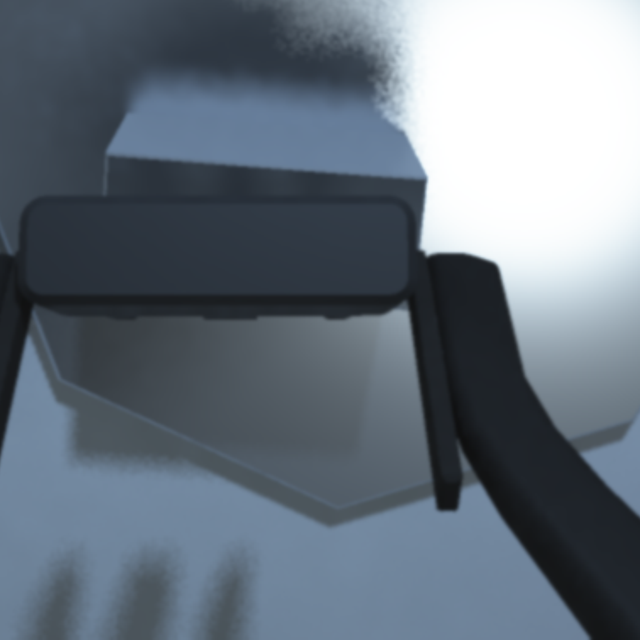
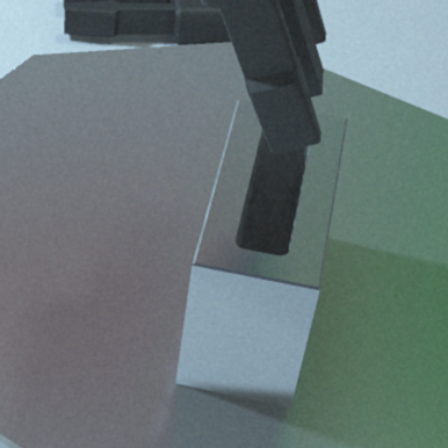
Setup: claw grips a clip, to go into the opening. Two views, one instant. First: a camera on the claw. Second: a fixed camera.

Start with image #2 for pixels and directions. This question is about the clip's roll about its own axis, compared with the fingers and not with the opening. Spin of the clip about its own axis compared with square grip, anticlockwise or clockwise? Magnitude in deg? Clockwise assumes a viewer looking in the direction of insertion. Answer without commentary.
0°
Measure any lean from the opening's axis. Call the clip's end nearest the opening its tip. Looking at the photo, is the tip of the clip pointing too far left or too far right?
It's pointing too far right.
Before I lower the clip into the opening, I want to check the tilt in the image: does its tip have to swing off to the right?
No
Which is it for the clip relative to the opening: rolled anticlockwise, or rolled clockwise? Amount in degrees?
anticlockwise, 4°
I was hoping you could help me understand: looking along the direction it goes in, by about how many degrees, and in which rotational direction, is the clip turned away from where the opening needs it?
4° counterclockwise
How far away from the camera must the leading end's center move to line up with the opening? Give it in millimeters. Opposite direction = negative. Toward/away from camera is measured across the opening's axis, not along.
4
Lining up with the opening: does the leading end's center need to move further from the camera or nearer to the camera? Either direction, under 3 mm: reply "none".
further
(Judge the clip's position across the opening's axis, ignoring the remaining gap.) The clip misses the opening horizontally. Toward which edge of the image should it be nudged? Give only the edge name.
left
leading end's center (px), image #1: x=231, y=290
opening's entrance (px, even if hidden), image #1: x=262, y=233
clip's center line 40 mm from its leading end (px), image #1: x=220, y=256
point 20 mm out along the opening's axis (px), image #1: x=262, y=275
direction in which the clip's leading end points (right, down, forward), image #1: [-0.02, 0.18, 0.98]
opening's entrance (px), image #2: x=275, y=185
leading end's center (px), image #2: x=299, y=89
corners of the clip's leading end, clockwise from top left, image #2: x=281, y=41, x=326, y=30, x=320, y=143, x=270, y=153
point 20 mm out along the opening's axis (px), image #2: x=292, y=95
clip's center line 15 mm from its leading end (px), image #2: x=274, y=13
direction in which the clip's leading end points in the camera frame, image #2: [0.40, 0.70, 0.59]
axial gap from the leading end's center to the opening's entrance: 24 mm
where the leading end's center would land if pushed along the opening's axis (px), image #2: x=277, y=200
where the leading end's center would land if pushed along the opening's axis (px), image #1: x=235, y=238
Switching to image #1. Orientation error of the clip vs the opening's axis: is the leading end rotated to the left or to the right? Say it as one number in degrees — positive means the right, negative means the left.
1
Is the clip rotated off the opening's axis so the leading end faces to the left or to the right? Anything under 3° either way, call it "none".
none
